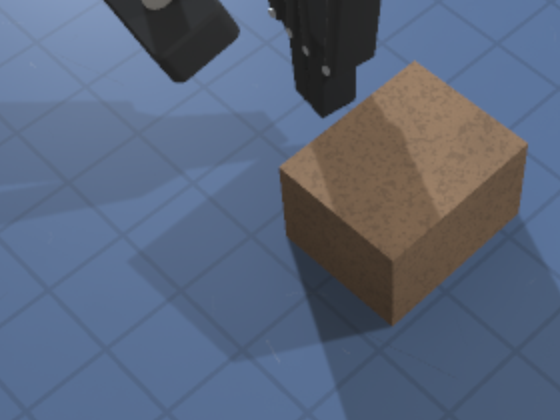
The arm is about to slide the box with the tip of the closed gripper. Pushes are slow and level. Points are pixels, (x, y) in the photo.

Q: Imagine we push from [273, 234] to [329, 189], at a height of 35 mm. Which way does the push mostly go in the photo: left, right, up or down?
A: right

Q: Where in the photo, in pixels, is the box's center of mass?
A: [403, 191]

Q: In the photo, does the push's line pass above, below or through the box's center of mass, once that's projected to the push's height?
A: Above it

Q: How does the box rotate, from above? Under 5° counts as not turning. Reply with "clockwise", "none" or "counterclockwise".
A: clockwise
